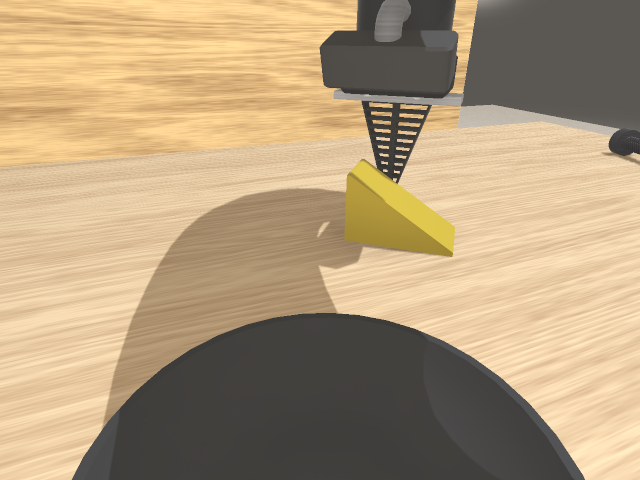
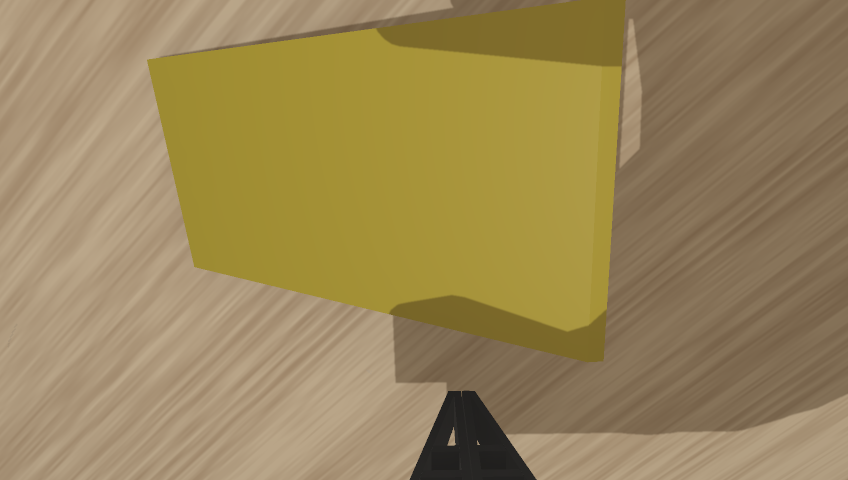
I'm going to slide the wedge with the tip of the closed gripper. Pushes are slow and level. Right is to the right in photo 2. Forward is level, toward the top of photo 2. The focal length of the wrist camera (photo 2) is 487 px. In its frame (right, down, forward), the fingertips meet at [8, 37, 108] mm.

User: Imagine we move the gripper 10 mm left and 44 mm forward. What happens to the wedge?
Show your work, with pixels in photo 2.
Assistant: The push goes from [461, 406] to [417, 214].
In photo 2, it goes mostly up.
The center of mass is at [400, 167]. Projected to the push's height, it's at [402, 159].
The push's line passes through the center of mass.
Pushing up, through the center of mass, slides it with almost no turn.
Answer: It slides along with almost no turn.
